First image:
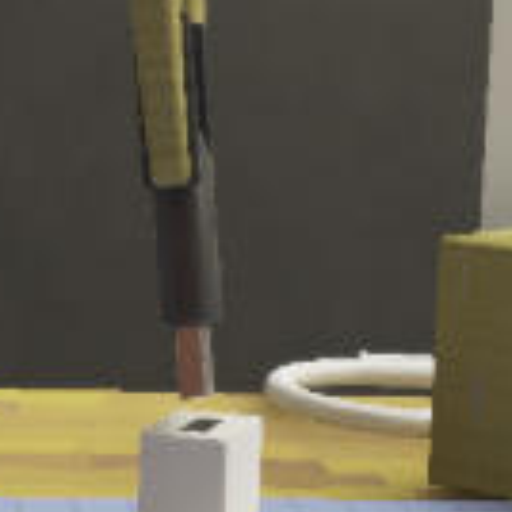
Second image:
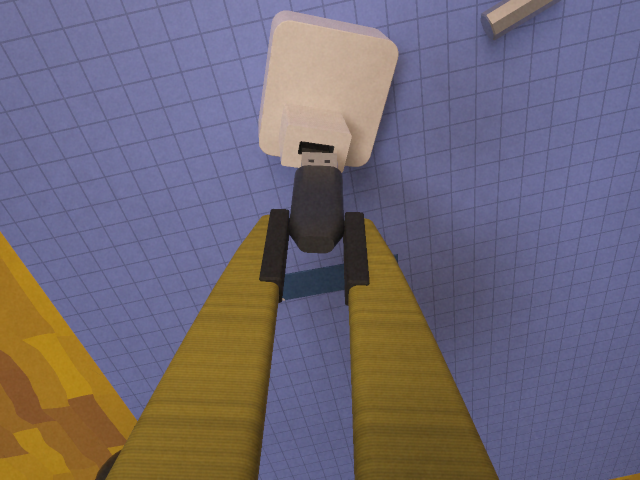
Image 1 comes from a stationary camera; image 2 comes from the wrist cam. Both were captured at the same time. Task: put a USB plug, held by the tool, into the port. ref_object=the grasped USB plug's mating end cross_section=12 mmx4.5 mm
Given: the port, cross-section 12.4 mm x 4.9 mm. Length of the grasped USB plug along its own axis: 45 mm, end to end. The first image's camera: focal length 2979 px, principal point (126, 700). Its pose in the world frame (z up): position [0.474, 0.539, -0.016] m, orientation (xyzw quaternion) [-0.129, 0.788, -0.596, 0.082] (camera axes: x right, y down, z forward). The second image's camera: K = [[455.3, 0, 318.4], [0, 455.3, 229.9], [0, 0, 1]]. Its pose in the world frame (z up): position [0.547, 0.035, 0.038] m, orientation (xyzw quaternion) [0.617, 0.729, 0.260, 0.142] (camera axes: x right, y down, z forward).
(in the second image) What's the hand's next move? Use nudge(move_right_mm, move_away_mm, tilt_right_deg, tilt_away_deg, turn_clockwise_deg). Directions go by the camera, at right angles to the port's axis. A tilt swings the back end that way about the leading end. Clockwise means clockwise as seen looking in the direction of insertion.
nudge(-0.4, -1.0, 9, -4, 10)
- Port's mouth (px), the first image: (201, 424)
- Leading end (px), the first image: (196, 397)
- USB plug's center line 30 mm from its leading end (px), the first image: (184, 215)
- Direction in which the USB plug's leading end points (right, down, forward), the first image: [0.07, 0.99, 0.13]
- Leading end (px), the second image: (319, 157)
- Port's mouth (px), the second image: (316, 150)
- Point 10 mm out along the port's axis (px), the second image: (319, 162)
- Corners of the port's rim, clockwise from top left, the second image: (299, 140), (334, 146), (331, 158), (297, 154)
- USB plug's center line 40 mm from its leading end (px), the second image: (316, 233)
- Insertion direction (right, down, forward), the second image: [-0.11, -0.55, 0.82]
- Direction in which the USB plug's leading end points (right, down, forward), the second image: [0.02, -0.65, 0.76]
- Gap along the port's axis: 4.7 mm
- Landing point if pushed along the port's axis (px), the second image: (317, 152)
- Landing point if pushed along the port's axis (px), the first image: (196, 425)
